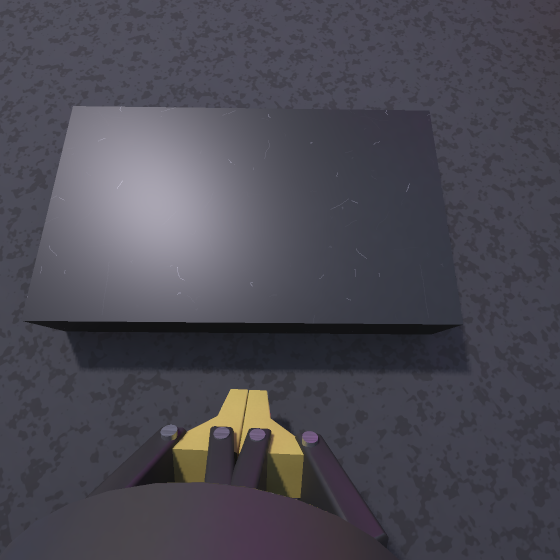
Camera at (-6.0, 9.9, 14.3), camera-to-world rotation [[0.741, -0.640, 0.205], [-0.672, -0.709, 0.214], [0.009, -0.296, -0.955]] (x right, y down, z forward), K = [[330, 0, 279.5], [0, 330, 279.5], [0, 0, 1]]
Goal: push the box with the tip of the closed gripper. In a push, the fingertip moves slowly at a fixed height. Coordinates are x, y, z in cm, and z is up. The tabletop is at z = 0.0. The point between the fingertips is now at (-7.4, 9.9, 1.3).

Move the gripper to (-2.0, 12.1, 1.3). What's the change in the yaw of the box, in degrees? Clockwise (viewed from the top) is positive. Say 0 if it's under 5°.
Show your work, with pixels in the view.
The push goes from (248, 408) to (312, 272).
In the view, it goes mostly up.
The center of mass is at (250, 219).
The push's line passes right of the center of mass.
Pushing up, right of the center of mass, turns it counterclockwise.
Answer: -16

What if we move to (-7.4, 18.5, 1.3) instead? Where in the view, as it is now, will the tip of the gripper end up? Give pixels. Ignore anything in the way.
(116, 247)

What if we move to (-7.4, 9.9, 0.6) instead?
(250, 406)

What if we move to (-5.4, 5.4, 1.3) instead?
(374, 467)

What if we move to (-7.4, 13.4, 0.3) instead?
(196, 341)

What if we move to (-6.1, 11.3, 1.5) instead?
(250, 355)
